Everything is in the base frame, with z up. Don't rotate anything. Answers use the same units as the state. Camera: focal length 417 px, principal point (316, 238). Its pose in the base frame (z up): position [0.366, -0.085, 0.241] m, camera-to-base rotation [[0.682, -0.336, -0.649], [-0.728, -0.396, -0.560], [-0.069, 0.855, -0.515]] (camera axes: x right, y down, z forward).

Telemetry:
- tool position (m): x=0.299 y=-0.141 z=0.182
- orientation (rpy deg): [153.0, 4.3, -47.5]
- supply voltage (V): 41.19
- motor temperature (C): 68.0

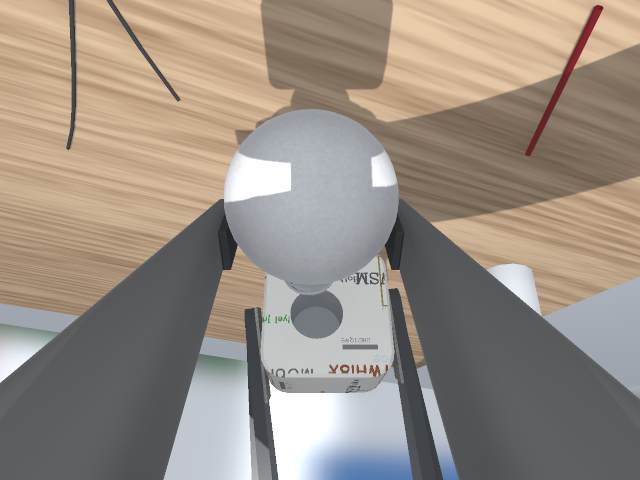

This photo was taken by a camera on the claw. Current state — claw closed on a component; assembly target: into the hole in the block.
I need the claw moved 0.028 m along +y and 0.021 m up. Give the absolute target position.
x=0.299 y=-0.113 z=0.203
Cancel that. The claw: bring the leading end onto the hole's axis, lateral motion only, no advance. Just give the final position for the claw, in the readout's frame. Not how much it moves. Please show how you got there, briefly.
Now at x=0.299 y=-0.141 z=0.182
Move by x=0.002 y=-0.002 z=0.006
x: 0.299 + 0.002 = 0.301
y: -0.141 - 0.002 = -0.143
z: 0.182 + 0.006 = 0.188
Answer: x=0.301 y=-0.143 z=0.188
